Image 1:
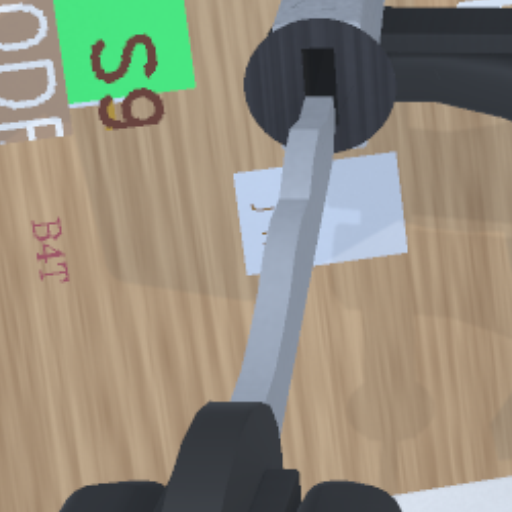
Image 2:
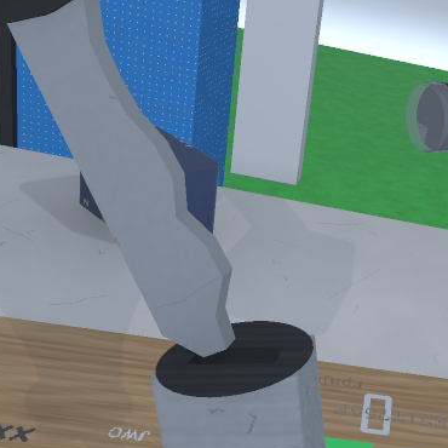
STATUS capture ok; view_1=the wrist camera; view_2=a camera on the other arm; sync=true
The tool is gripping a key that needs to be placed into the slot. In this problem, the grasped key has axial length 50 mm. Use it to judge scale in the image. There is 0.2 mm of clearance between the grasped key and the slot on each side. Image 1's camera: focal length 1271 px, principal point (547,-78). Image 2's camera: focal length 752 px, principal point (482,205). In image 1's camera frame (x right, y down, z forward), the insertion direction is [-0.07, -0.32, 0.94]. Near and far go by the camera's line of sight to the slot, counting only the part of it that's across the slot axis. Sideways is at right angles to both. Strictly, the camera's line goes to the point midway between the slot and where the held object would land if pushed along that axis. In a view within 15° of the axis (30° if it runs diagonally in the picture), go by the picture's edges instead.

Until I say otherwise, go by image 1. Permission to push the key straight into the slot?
Not yet. Swing the key's tail end 20 deg nearer to the camera, pivoting on its leading end. Shift the key 1.3 mm nearer to the camera. Then push it straight in.
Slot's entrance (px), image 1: (320,87)
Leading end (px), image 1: (320,105)
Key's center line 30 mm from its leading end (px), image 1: (253,427)
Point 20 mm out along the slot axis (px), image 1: (294,209)
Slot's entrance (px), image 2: (236,355)
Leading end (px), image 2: (219,347)
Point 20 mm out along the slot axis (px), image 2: (206,129)
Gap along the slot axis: 0.8 mm
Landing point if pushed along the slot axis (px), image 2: (221,355)
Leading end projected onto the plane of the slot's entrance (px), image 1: (321,101)
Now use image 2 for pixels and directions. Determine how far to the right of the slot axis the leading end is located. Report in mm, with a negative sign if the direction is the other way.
-1.3
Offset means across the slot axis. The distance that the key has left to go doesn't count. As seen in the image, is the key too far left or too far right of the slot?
Too far left
